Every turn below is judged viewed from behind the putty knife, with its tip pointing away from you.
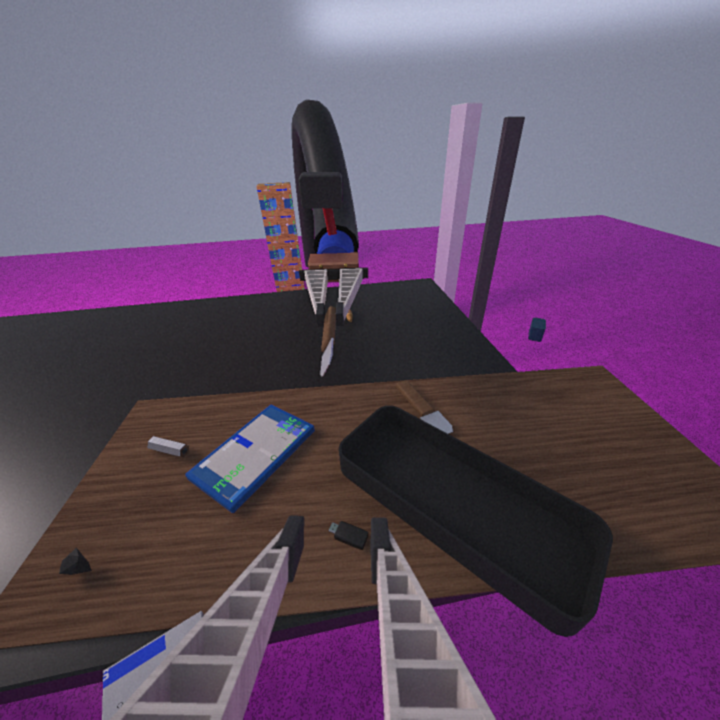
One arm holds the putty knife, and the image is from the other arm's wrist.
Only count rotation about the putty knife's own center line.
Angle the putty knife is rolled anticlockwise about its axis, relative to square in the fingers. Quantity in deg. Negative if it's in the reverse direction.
27.4
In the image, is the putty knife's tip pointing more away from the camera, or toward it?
toward
